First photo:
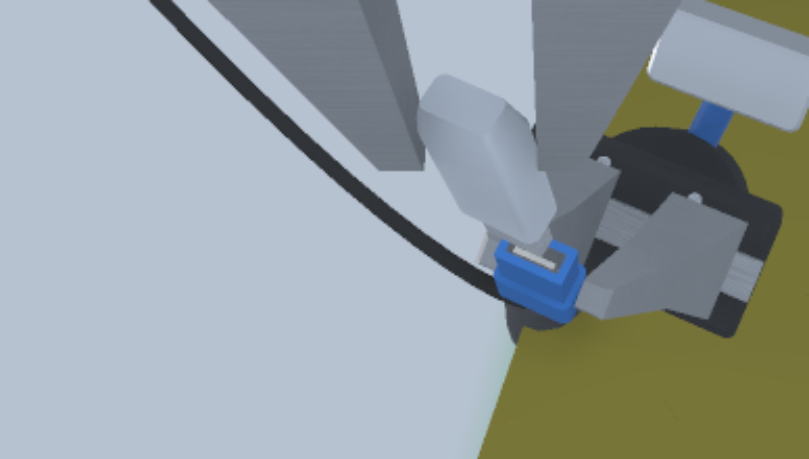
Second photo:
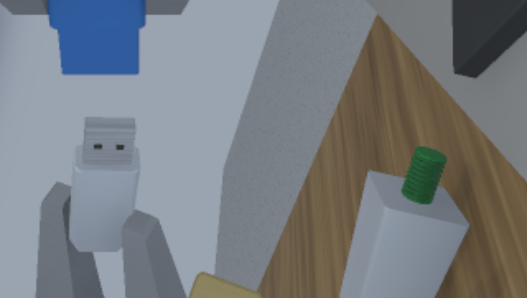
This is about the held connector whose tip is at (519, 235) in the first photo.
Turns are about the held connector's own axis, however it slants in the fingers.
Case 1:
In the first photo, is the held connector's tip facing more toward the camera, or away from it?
away
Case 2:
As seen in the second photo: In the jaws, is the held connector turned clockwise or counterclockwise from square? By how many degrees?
counterclockwise, 30°
